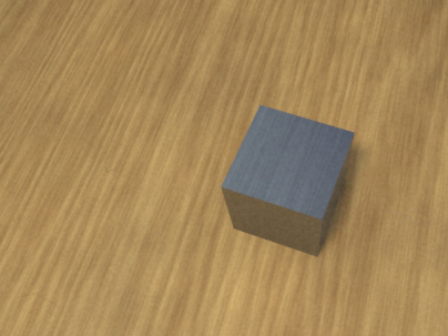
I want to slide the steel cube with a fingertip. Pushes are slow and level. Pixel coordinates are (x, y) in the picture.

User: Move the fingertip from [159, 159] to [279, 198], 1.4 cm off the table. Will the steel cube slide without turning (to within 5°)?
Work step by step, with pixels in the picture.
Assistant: In the picture, it goes mostly right.
The center of mass is at [290, 183]. Projected to the push's height, it's at [290, 189].
The push's line passes below the center of mass.
Pushing right, below the center of mass, turns it counterclockwise.
Answer: No.
